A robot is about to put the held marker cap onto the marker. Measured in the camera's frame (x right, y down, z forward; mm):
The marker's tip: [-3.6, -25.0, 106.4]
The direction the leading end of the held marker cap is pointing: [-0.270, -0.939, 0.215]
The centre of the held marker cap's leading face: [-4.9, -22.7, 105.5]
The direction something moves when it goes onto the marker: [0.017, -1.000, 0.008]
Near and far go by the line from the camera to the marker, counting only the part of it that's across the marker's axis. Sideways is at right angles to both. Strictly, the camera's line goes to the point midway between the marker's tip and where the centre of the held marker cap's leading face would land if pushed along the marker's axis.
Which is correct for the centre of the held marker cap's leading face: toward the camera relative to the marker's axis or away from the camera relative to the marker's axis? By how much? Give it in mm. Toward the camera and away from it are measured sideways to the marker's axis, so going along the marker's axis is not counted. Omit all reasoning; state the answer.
toward, 0.8 mm
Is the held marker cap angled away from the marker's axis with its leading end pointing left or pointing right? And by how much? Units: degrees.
left, 16 degrees
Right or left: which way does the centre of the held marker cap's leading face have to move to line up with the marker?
right
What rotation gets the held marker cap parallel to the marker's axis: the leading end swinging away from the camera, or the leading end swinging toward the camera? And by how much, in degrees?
toward, 13 degrees
